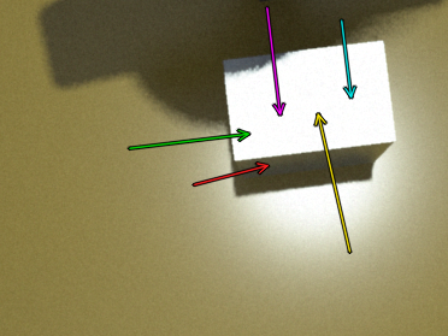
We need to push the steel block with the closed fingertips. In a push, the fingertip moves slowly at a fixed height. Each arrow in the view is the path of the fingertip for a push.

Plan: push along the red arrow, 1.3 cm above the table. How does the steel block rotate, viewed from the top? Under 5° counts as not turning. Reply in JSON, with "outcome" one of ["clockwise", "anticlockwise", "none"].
{"outcome": "anticlockwise"}
